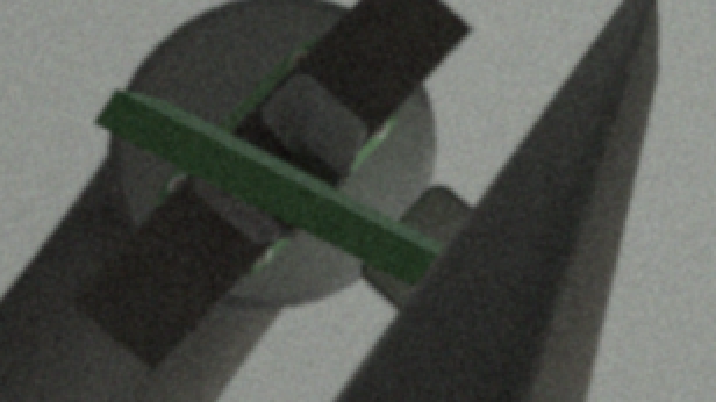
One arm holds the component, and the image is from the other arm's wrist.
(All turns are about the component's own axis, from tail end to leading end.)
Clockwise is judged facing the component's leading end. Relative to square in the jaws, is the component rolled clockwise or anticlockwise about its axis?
anticlockwise
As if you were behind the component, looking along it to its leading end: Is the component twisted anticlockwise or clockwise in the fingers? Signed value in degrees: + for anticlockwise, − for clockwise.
-13
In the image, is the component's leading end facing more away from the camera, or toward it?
toward
